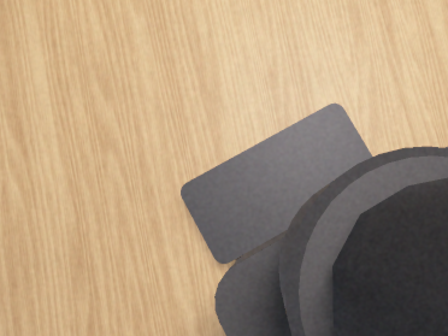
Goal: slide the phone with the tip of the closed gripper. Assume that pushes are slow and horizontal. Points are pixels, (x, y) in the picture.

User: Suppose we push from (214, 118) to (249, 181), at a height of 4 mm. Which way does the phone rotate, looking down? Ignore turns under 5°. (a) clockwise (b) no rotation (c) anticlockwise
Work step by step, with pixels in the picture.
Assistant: In the picture, it goes mostly down.
The center of mass is at (280, 182).
The push's line passes left of the center of mass.
Pushing down, left of the center of mass, turns it counterclockwise.
Answer: c
